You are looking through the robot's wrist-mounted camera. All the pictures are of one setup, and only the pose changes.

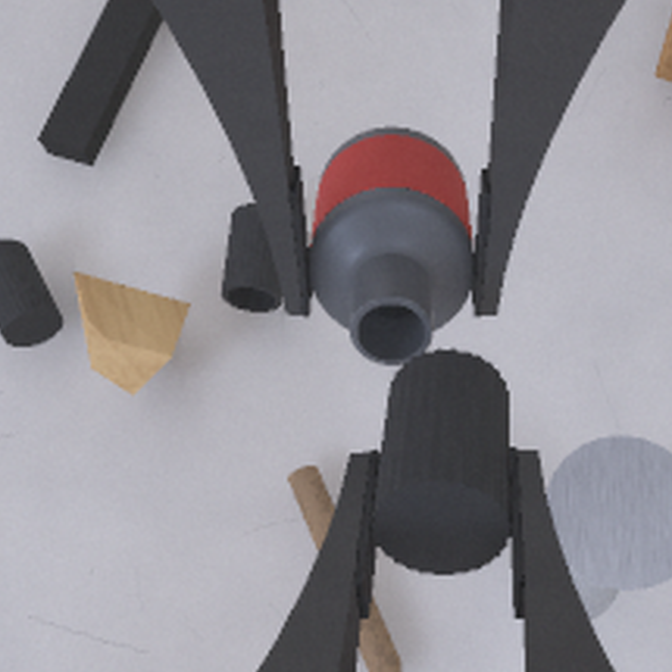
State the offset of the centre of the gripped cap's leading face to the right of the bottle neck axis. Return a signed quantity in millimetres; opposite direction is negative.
10
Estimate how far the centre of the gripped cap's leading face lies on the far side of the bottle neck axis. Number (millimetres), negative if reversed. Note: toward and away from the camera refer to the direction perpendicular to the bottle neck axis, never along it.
5
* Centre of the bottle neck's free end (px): [391, 333]
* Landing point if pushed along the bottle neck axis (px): [446, 356]

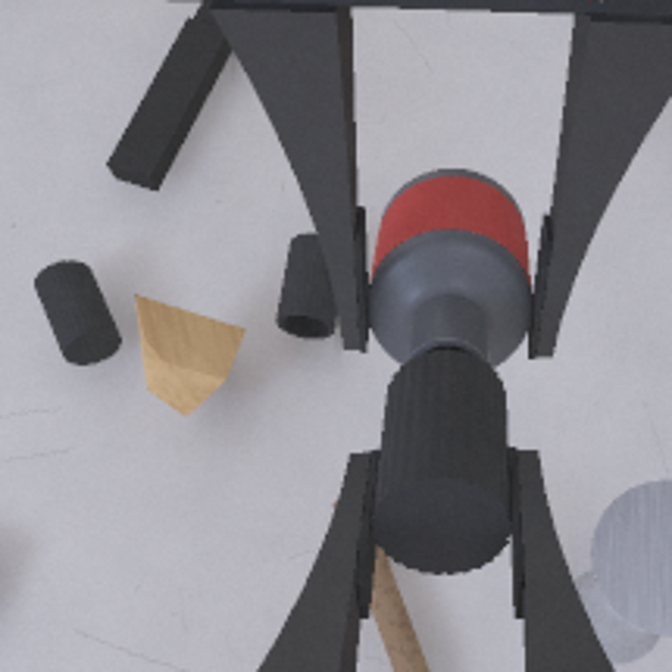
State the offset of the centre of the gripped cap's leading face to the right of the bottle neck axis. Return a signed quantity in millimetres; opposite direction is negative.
0
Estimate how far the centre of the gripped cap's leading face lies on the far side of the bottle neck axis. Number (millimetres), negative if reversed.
0
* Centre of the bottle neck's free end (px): [447, 373]
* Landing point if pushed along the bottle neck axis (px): [447, 373]

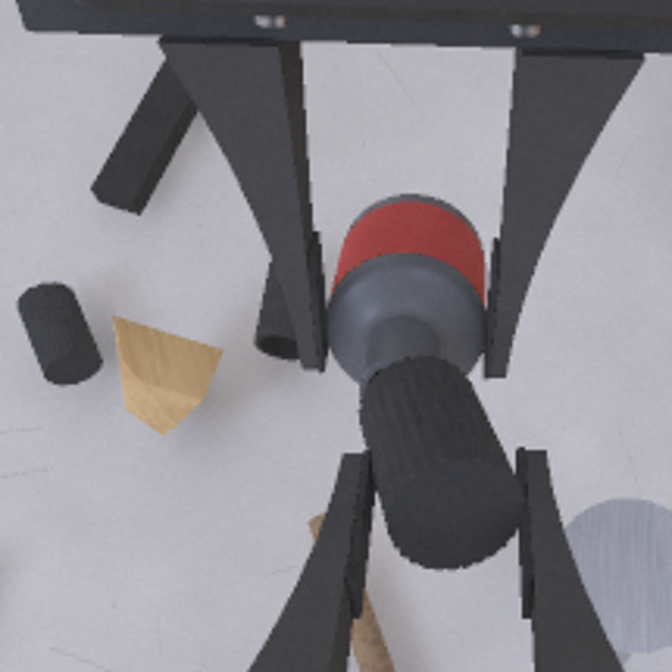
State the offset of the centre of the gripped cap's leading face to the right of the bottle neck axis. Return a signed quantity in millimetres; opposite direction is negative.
3
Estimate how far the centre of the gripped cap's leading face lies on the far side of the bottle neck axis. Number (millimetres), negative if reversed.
-3
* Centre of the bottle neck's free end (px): [399, 392]
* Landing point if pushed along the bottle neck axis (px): [419, 380]

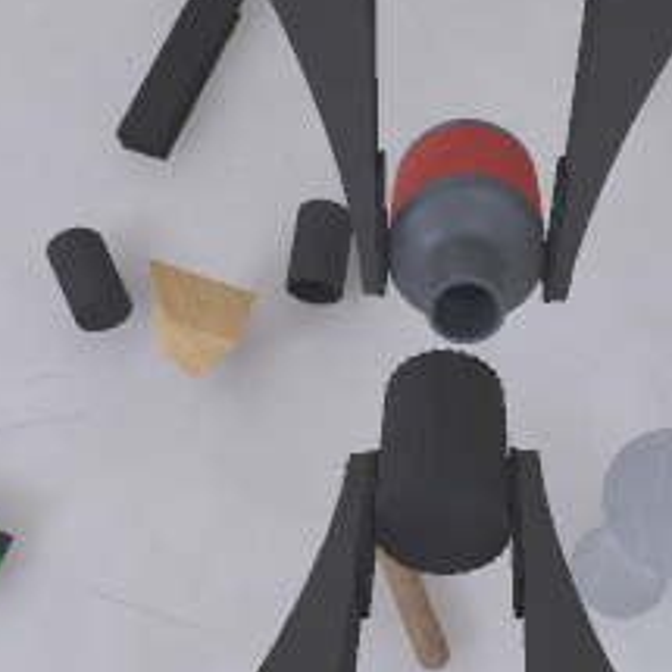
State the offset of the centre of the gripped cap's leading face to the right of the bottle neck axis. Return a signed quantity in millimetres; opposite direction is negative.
-4
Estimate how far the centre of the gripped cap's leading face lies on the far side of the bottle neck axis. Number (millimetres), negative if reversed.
5
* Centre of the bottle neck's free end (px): [466, 312]
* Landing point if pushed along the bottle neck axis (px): [446, 332]

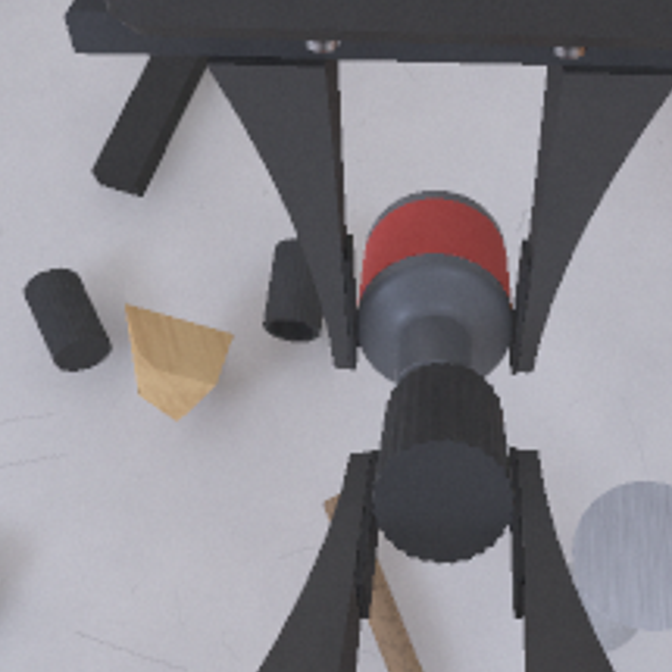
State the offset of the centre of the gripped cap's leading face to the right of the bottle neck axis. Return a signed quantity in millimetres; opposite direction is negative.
2
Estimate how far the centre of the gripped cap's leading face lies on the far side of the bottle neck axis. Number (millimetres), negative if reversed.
-4
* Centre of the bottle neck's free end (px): [434, 392]
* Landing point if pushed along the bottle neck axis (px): [443, 374]

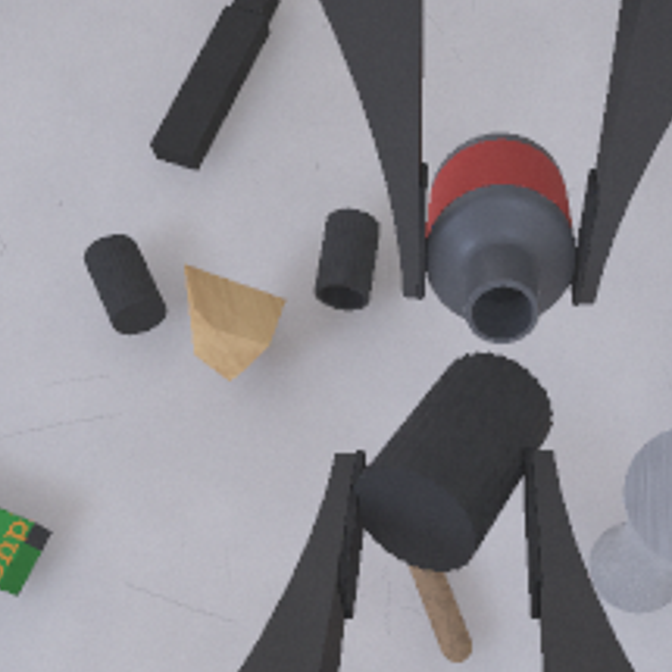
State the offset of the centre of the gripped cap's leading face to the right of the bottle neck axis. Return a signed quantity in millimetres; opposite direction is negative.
-2
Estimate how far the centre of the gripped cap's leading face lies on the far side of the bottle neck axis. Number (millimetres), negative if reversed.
-2
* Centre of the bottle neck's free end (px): [502, 313]
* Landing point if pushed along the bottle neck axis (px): [493, 306]

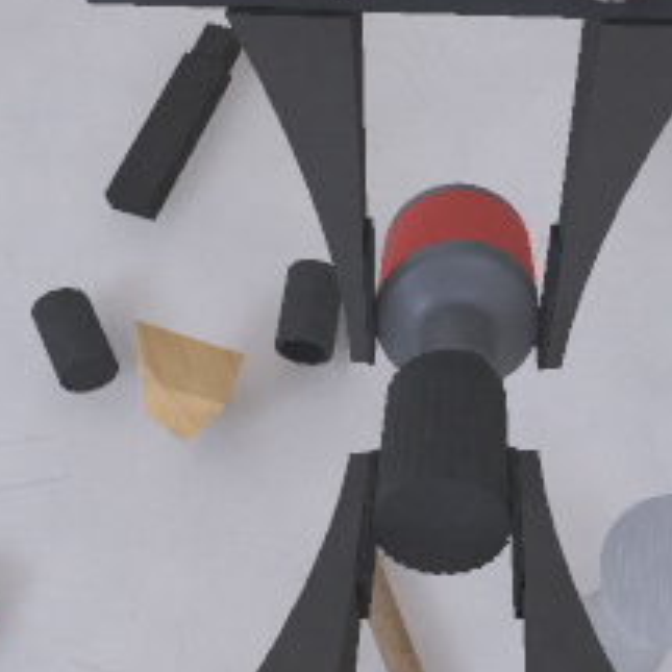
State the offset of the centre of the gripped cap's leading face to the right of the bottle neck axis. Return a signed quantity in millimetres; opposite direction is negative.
-2
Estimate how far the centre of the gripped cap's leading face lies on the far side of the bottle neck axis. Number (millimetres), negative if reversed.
0
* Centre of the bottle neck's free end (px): [457, 381]
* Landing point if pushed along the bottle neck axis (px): [446, 379]
